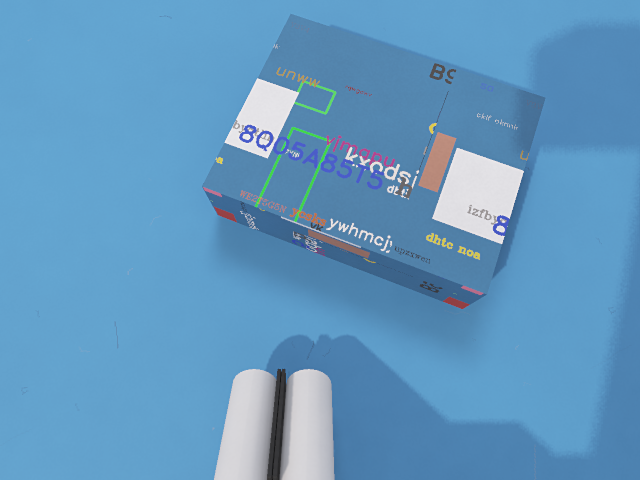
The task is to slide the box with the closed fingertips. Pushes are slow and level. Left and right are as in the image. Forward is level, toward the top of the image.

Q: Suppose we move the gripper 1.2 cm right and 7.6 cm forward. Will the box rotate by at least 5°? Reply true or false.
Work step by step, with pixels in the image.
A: The push goes from (282, 386) to (323, 149).
In the image, it goes mostly up.
The center of mass is at (375, 158).
The push's line passes left of the center of mass.
Pushing up, left of the center of mass, turns it clockwise.
Answer: true
